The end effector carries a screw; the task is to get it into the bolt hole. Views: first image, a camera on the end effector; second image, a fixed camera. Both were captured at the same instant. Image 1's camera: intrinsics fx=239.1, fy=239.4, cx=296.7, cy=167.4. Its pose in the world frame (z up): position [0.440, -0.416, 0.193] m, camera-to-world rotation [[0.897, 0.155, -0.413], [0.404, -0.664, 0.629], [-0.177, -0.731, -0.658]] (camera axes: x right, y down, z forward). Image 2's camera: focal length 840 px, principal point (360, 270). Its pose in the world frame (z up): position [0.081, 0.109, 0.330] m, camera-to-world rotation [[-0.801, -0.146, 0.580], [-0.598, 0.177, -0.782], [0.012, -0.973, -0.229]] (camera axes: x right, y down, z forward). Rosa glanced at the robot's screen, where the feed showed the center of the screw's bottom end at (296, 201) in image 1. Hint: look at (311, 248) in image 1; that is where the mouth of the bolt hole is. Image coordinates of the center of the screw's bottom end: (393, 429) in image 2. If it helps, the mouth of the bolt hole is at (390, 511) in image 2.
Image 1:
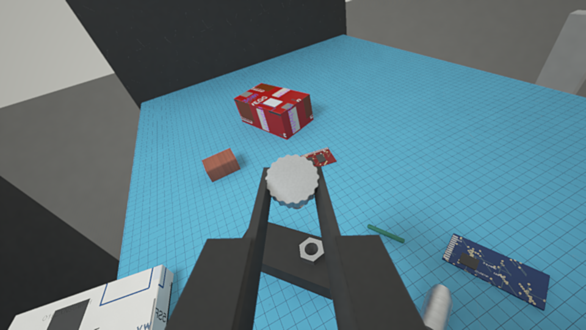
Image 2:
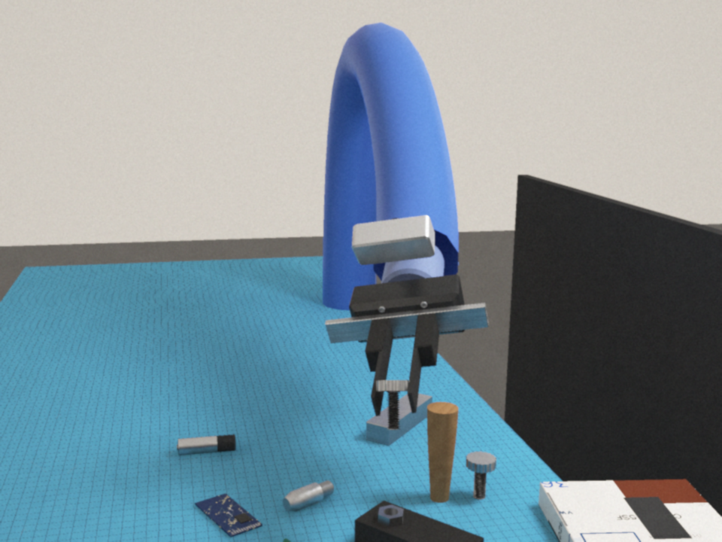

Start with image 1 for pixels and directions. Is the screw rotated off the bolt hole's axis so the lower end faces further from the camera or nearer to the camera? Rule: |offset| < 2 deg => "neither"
further

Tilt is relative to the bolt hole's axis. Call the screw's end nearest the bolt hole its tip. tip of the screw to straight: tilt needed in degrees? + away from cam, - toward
-23°

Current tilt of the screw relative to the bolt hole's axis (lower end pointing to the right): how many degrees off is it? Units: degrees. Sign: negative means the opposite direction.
-1

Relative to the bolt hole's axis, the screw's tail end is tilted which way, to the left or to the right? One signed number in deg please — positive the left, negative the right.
-1

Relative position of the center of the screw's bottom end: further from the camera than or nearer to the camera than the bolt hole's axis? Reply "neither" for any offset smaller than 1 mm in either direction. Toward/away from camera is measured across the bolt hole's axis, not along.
nearer

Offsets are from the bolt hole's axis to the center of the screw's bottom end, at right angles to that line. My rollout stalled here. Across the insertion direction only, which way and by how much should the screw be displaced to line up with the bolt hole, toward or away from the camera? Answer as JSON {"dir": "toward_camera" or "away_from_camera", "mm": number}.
{"dir": "away_from_camera", "mm": 3.8}
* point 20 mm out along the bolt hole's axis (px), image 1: (307, 234)
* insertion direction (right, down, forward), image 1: [0.18, 0.73, 0.66]
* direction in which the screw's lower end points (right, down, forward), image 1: [0.06, 0.44, 0.90]
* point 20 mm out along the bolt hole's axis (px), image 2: (391, 485)
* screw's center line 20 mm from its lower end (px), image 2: (393, 400)
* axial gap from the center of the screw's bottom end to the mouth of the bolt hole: 60.5 mm
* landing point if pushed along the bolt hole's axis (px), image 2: (392, 508)
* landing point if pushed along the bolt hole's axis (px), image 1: (311, 253)
